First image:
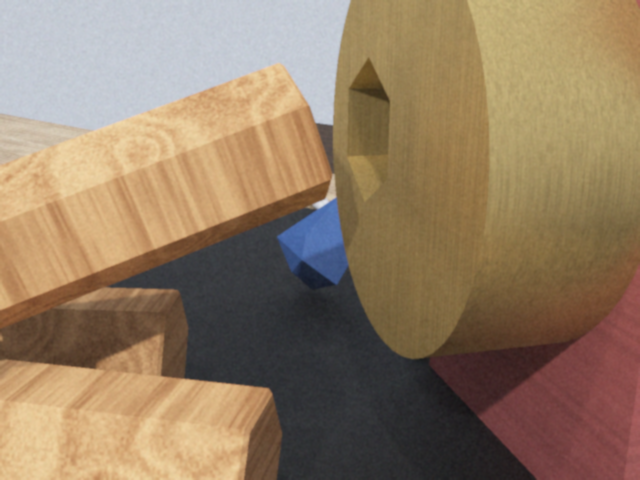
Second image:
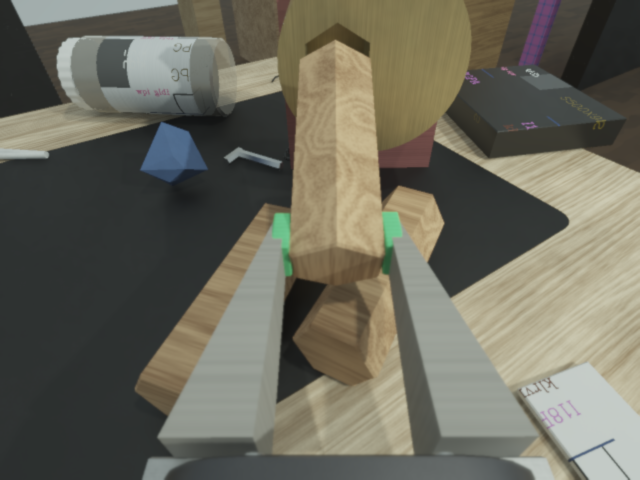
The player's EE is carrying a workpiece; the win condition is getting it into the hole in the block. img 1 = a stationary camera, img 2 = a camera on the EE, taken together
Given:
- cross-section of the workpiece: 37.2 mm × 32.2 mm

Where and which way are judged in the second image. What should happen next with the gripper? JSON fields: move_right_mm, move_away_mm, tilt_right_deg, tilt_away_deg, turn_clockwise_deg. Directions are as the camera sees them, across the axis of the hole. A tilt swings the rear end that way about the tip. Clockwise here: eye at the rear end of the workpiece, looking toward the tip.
{"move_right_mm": 1.5, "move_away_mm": 0.1, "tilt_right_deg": 3, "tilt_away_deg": -19, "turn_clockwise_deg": 0}
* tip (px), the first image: (306, 132)
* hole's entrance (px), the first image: (366, 131)
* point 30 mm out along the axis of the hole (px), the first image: (252, 134)
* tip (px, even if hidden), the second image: (334, 74)
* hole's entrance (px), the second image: (337, 63)
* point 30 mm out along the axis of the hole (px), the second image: (339, 86)
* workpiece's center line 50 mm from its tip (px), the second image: (335, 156)
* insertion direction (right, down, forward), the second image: [0.00, -0.68, 0.73]
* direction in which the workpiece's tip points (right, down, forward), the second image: [0.01, -0.89, 0.46]
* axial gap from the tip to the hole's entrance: 16 mm
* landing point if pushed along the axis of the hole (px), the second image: (334, 63)
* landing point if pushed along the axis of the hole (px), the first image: (364, 130)
